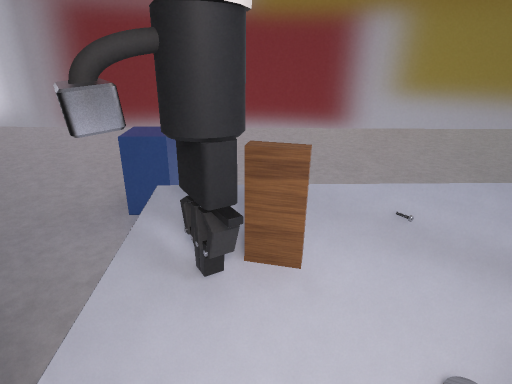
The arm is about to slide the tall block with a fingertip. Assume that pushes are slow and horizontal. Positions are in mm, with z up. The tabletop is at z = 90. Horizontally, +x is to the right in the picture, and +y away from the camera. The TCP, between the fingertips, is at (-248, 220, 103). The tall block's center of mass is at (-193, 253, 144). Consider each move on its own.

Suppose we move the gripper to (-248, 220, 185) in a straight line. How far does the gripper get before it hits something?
All the way

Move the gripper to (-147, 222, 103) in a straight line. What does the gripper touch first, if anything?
The tall block

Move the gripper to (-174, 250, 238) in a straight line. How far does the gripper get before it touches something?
About 54 mm
